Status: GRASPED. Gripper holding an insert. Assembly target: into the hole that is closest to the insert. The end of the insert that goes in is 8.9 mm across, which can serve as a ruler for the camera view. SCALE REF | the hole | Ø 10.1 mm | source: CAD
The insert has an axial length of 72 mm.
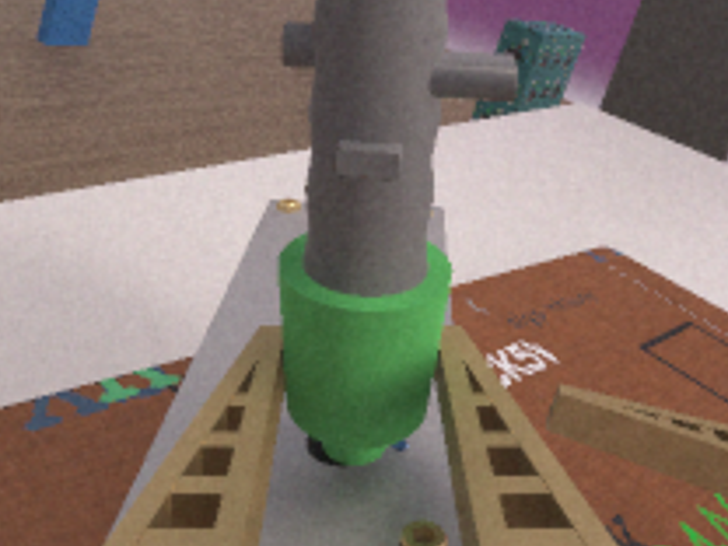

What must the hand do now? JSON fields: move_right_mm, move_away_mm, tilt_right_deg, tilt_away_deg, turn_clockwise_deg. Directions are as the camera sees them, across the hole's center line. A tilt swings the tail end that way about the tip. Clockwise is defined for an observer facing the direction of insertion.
{"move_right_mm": -1.6, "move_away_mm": 2.5, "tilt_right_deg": -2, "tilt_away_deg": 4, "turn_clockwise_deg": 0}
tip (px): (354, 442)
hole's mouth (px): (342, 442)
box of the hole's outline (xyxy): [305, 420, 379, 466]
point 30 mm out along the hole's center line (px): (346, 238)
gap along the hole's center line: 1.8 mm
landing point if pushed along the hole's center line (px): (353, 454)
